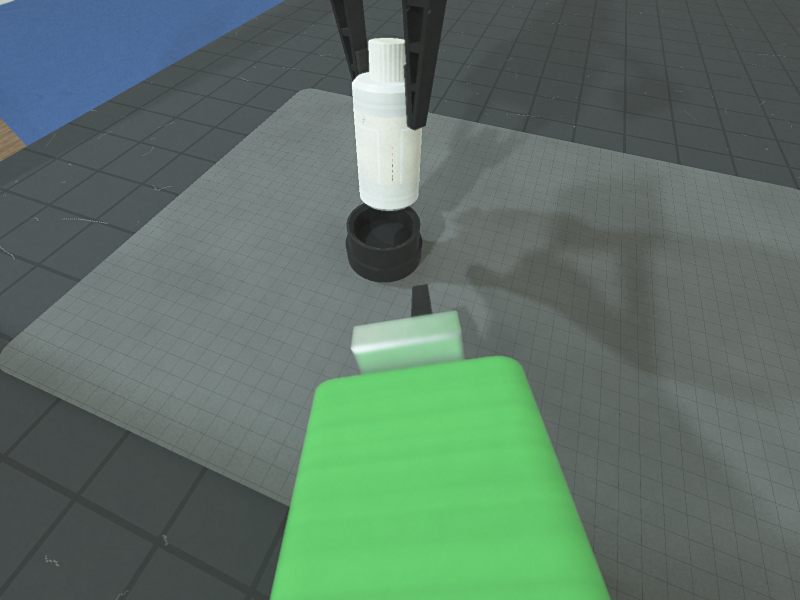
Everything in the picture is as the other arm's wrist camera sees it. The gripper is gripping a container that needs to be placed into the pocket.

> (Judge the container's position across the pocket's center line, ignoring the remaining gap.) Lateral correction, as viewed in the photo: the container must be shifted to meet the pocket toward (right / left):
Left
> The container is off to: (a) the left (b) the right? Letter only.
b
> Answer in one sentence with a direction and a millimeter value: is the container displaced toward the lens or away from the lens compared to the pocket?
It is displaced 4 mm away from the lens.
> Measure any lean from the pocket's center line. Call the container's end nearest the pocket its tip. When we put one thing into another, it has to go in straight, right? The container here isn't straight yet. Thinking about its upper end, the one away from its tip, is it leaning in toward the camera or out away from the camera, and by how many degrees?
Out away from the camera, 11 degrees.
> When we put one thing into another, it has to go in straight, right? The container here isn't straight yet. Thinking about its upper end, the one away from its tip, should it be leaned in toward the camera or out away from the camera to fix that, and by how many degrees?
In toward the camera, 11 degrees.
